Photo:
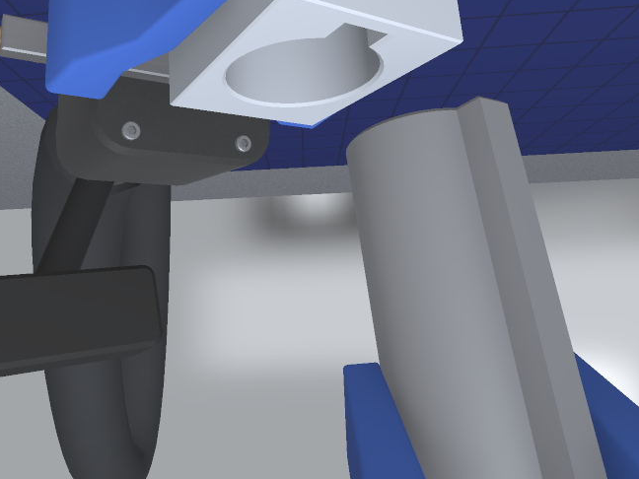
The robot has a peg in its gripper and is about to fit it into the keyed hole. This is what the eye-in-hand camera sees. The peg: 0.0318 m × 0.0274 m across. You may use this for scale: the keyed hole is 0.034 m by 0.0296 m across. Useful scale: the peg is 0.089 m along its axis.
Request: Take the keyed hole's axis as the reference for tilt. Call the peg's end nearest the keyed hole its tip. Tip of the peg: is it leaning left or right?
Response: Left.
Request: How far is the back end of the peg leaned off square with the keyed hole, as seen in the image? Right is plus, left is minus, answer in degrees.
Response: 3°
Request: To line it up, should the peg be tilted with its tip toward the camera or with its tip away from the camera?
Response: Tilt it 4° with its tip toward the camera.
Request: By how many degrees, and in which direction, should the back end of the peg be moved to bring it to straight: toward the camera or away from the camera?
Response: 4°, away from the camera
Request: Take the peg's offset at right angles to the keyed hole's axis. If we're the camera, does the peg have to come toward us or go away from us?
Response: toward us
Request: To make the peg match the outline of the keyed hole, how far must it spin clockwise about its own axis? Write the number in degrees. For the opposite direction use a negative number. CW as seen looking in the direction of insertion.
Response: 0
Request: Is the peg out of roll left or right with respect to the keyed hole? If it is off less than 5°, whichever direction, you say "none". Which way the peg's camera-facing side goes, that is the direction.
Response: none
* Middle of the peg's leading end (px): (415,137)
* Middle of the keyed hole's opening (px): (302,77)
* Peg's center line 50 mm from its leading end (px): (470,410)
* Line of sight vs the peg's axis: 70°
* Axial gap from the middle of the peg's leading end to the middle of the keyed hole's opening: 11.9 mm
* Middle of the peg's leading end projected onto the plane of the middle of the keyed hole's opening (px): (407,81)
